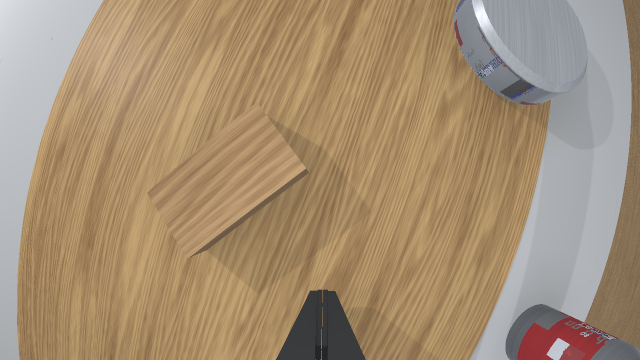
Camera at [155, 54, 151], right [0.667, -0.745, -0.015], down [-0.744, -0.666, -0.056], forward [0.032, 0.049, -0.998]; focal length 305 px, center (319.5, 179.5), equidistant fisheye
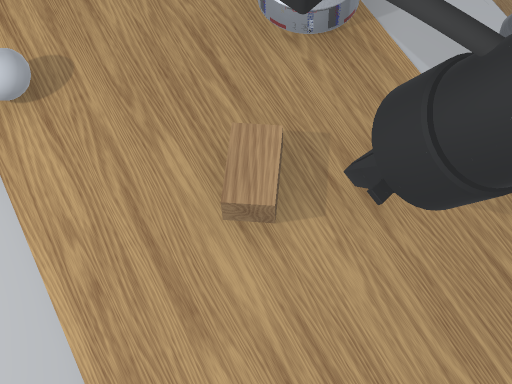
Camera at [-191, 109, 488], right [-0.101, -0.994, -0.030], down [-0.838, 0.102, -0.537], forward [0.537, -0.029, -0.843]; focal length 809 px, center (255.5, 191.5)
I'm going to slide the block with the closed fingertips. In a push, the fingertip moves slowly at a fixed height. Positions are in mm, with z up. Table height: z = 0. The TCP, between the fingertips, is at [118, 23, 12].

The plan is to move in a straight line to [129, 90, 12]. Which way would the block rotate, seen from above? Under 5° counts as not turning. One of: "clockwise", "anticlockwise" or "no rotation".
no rotation

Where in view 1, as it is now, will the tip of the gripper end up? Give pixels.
[230, 186]

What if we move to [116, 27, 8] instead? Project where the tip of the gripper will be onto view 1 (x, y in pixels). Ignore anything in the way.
[312, 293]
